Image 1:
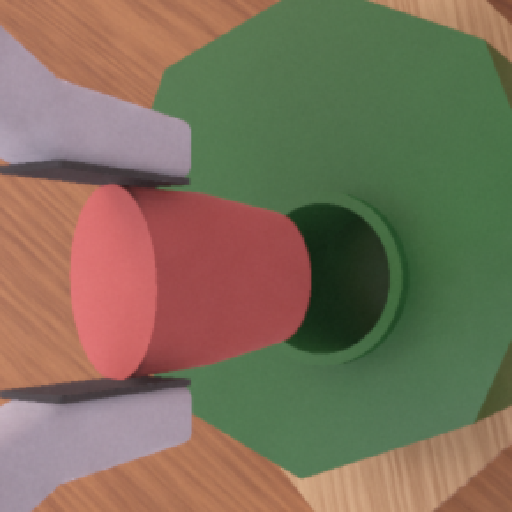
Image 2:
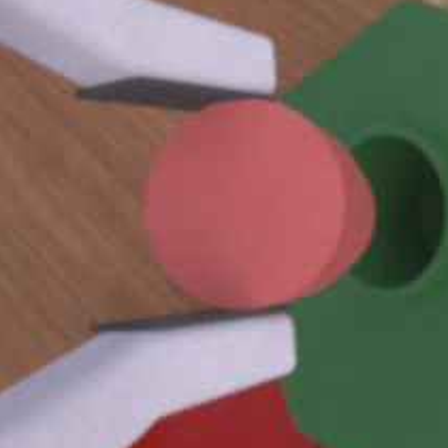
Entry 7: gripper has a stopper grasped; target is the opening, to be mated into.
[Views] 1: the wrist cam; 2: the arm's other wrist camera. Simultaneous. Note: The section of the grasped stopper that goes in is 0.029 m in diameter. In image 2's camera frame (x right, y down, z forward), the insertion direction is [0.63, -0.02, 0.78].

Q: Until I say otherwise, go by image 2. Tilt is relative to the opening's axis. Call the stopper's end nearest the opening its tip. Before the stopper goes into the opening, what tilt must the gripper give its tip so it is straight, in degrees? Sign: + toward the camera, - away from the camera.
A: +26°
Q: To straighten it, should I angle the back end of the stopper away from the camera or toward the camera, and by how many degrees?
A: Away from the camera, 26 degrees
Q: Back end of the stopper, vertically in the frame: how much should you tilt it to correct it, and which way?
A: 3°, down
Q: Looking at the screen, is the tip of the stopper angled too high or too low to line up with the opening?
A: Too low
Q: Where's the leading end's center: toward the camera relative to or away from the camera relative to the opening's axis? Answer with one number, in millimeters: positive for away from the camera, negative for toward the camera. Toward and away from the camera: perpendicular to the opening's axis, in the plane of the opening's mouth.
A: 0.0
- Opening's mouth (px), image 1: x=319, y=278
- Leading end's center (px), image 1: x=270, y=277
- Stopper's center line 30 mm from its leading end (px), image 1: x=114, y=282
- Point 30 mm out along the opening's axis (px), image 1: x=241, y=278
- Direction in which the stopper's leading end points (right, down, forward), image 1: [0.79, -0.04, 0.61]
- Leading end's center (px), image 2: x=310, y=214
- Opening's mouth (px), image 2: x=383, y=211
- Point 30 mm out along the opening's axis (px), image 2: x=267, y=214
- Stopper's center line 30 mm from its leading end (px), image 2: x=244, y=204
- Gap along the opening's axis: 19.9 mm
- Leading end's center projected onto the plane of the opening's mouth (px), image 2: x=383, y=212
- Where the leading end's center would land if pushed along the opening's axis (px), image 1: x=319, y=277
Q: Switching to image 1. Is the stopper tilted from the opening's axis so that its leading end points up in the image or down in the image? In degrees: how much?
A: Up, 2°
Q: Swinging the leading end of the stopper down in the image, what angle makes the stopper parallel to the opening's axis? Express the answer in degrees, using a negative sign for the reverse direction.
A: 2
